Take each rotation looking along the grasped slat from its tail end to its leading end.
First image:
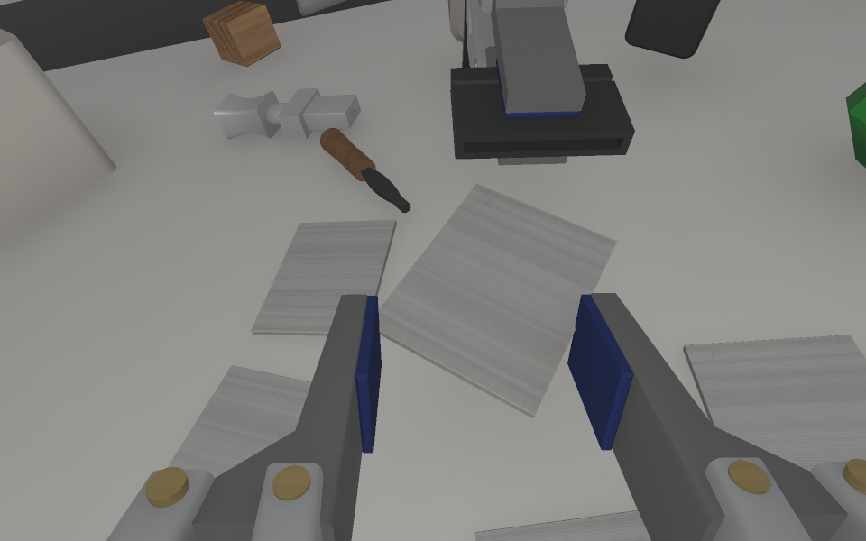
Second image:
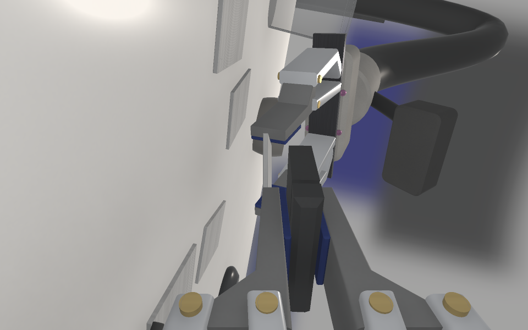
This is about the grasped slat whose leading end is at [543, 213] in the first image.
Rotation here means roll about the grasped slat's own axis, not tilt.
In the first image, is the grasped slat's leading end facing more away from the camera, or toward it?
Away
